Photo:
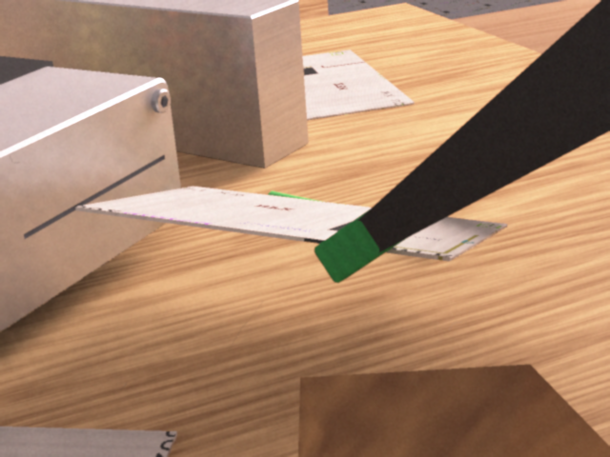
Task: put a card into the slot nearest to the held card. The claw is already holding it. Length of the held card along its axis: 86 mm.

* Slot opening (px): (100, 193)
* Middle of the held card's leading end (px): (139, 197)
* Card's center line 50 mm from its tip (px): (327, 221)
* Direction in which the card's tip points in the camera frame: [-0.92, -0.12, 0.37]
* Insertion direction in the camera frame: [-0.87, -0.15, 0.47]
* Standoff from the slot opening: 12 mm
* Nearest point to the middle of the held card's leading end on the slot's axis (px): (136, 199)
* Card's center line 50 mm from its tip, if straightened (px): (316, 228)
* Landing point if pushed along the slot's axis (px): (103, 190)
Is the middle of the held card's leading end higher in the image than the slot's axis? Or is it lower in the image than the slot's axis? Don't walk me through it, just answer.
Higher
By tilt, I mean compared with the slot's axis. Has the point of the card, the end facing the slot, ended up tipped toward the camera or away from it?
Toward the camera
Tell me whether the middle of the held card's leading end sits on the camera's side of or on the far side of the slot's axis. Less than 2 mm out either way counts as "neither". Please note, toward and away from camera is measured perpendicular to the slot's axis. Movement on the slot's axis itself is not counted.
neither
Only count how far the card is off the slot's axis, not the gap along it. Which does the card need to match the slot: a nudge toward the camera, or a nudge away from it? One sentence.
It needs a nudge toward the camera.
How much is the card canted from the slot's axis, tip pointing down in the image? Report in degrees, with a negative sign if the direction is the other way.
2
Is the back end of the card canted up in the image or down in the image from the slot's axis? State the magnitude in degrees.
Up, 2 degrees
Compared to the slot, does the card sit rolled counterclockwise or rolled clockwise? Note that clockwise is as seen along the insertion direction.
Clockwise
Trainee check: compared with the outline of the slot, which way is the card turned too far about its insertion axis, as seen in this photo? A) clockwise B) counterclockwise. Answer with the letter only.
A
